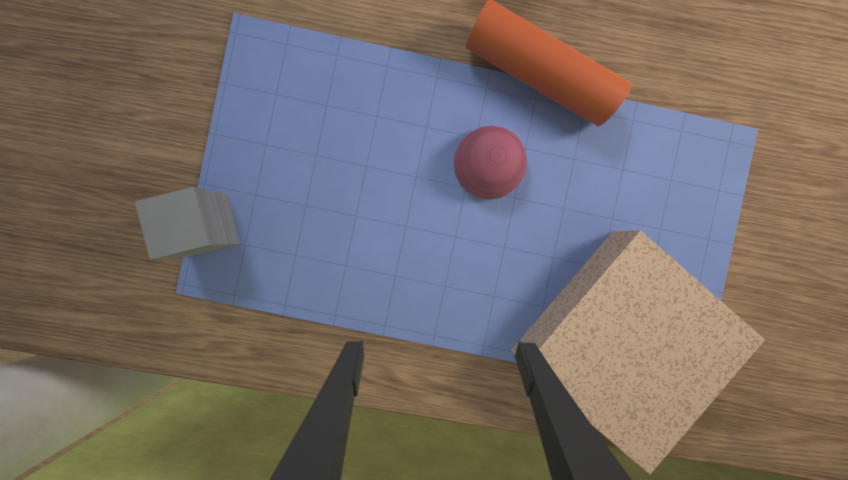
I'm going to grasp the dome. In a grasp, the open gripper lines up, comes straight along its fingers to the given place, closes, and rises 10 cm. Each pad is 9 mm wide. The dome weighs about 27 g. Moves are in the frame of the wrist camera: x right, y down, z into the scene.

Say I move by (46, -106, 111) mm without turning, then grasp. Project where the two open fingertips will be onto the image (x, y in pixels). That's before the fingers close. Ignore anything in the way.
(452, 156) and (536, 158)

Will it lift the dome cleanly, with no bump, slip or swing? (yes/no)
yes
